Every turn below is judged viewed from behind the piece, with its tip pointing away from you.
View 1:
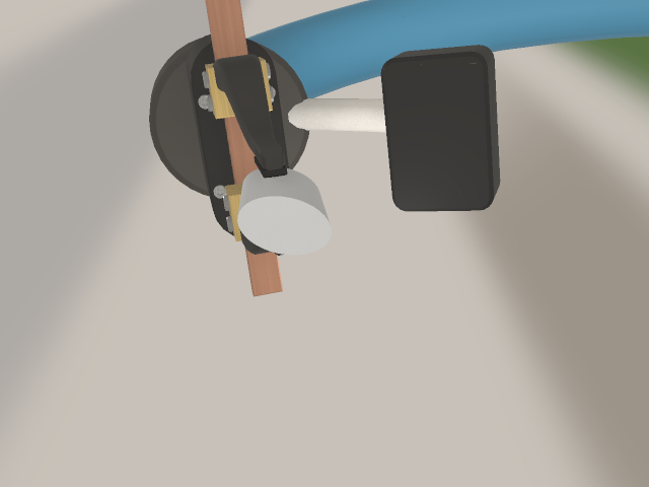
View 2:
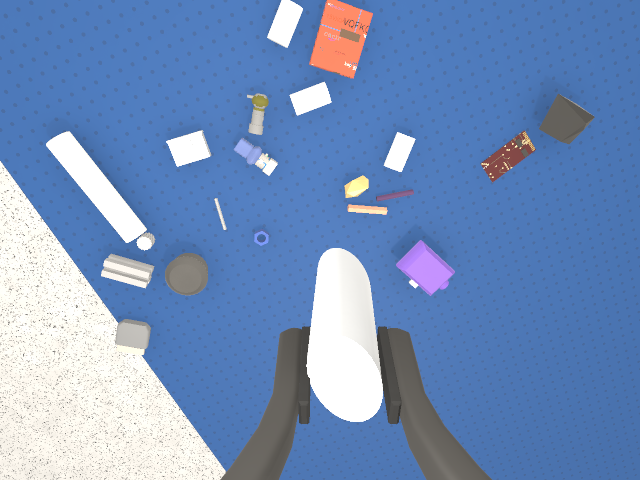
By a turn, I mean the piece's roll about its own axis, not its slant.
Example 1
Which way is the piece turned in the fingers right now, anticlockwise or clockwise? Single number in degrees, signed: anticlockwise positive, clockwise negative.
20
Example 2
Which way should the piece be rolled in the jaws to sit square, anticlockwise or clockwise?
Clockwise
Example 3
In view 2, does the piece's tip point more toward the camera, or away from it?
Away
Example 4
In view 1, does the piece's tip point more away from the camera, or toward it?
Toward
